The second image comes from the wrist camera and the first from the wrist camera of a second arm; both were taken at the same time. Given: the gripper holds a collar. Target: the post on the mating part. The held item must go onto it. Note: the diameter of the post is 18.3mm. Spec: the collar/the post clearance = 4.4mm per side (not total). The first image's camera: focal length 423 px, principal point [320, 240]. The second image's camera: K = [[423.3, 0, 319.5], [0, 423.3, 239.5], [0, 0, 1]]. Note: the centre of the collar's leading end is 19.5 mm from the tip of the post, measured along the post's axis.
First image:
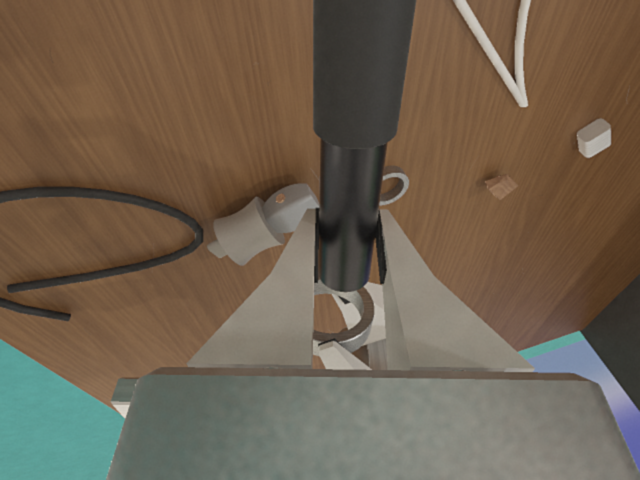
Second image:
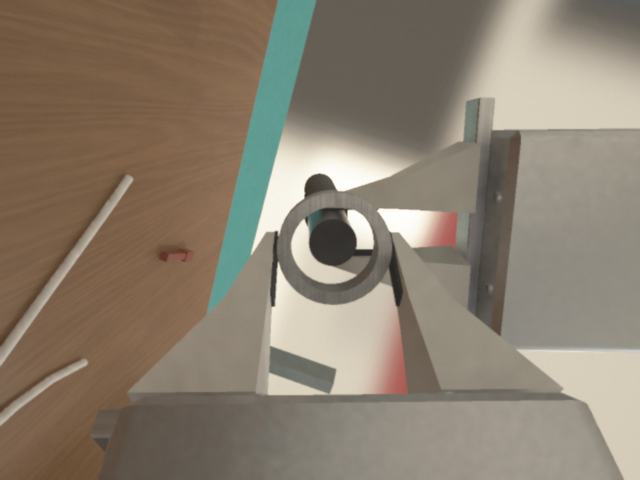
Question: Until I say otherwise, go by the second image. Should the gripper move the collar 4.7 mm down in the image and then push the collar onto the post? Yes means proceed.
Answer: No. Swing the collar's rear end 3° down in the image, pivoting on its leading end. Then make that move, and push it straight on.
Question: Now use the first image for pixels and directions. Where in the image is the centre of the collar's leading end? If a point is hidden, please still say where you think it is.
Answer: [329, 304]
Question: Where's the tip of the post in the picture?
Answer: [344, 272]
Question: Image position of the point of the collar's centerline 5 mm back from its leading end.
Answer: [328, 312]
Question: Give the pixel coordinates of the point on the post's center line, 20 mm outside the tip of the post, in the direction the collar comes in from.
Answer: [341, 308]
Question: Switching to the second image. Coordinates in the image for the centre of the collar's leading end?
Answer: [332, 244]
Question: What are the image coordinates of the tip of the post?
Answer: [332, 242]
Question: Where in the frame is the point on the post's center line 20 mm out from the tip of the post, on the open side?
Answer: [336, 258]
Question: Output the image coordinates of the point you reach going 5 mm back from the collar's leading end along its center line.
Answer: [333, 247]
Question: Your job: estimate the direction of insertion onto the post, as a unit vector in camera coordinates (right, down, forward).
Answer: [-0.03, -0.25, 0.97]
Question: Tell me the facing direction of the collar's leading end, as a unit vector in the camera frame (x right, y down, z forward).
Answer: [-0.05, -0.20, 0.98]
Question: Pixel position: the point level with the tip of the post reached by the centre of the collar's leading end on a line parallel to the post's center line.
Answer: [329, 230]
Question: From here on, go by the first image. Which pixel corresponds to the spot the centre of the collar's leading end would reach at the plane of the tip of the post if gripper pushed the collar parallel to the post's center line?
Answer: [330, 269]
